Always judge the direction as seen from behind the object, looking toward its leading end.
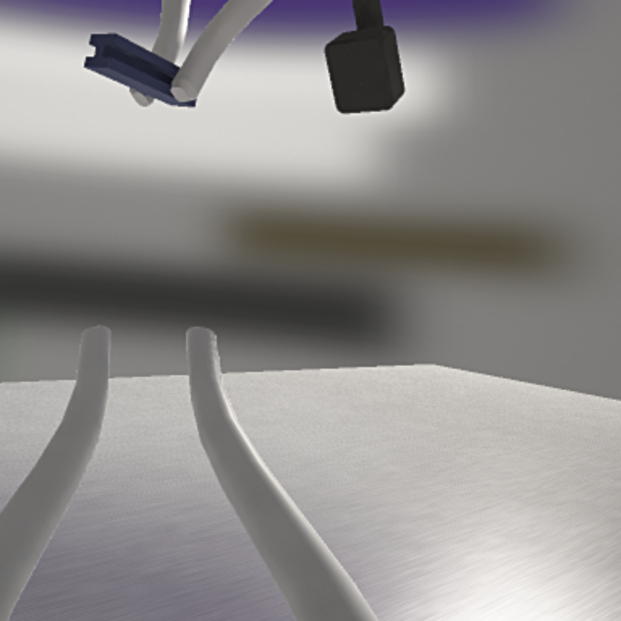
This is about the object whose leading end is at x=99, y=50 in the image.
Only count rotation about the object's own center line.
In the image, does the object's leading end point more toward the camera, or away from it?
Toward
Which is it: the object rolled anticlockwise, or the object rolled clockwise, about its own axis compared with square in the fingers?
Anticlockwise
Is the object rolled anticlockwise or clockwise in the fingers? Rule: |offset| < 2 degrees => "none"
Anticlockwise
